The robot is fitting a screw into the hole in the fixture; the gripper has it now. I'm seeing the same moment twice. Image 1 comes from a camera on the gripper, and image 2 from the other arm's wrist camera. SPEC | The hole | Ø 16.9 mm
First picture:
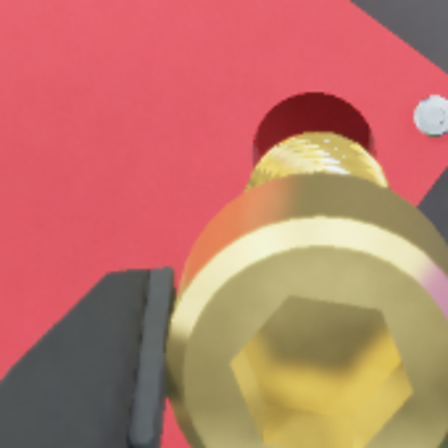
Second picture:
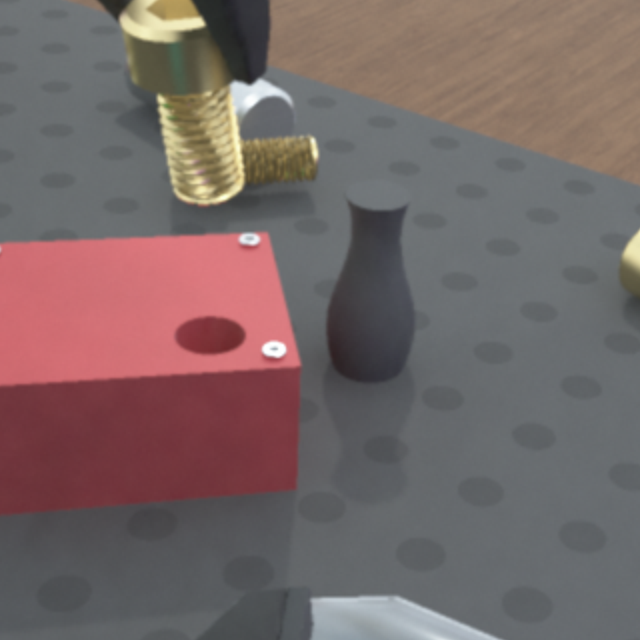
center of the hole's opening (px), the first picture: (314, 154)
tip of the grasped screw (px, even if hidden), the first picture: (317, 200)
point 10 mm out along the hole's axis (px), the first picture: (314, 164)
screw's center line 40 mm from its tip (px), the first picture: (321, 357)
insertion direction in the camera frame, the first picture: [0.01, -0.01, 1.00]
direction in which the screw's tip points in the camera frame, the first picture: [0.01, -0.16, 0.99]
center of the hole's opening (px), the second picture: (210, 335)
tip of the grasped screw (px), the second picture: (209, 186)
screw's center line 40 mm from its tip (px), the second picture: (183, 22)
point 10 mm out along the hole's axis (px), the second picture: (209, 299)
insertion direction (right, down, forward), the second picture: [-0.09, 0.85, 0.52]
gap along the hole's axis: 39.5 mm
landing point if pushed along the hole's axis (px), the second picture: (210, 334)
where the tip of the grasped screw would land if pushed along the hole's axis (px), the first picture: (314, 152)
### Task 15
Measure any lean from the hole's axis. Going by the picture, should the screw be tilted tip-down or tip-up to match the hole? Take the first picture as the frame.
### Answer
tip-down
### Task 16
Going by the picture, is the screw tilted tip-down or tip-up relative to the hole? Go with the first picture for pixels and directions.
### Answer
tip-up
